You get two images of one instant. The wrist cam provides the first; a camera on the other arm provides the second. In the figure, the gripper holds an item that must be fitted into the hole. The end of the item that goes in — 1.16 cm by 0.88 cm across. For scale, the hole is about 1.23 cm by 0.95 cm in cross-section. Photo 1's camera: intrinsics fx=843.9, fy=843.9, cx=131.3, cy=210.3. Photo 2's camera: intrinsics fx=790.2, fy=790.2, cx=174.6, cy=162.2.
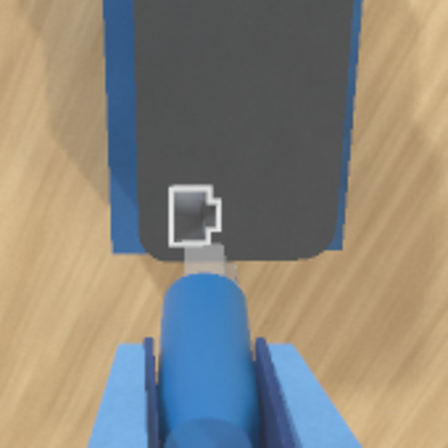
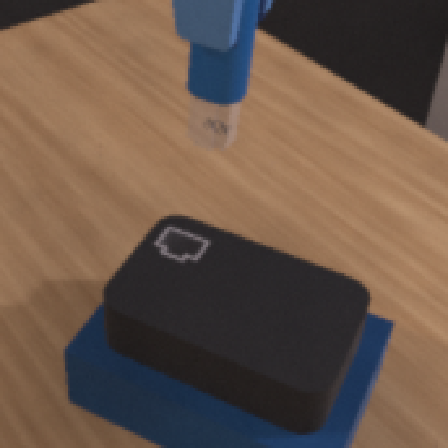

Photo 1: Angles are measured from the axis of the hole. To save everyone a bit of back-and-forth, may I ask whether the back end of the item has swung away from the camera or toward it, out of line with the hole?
Toward

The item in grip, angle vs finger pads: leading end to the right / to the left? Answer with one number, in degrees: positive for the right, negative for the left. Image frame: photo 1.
4

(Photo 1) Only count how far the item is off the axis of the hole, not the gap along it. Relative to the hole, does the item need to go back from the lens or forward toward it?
Back from the lens, 7.3 mm.

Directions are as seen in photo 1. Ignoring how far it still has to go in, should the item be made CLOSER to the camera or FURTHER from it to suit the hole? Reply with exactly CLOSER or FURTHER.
FURTHER

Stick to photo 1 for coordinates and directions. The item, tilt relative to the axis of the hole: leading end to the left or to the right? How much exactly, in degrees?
Right, 4°

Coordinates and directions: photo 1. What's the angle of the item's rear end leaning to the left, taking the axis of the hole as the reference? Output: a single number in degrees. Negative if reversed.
4

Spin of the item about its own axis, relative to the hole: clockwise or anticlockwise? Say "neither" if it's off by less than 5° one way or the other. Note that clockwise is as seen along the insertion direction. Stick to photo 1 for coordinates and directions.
neither

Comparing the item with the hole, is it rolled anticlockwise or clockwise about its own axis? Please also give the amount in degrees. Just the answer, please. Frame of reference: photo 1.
Clockwise, 1°
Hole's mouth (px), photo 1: (190, 216)
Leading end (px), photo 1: (203, 273)
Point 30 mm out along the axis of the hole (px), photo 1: (200, 279)
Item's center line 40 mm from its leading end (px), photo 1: (206, 410)
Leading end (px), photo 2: (210, 139)
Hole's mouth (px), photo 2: (182, 243)
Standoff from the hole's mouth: 42.0 mm
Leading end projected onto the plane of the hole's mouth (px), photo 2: (204, 250)
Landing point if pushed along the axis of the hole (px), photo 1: (188, 185)

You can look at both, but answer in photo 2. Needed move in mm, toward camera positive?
-2.7 mm
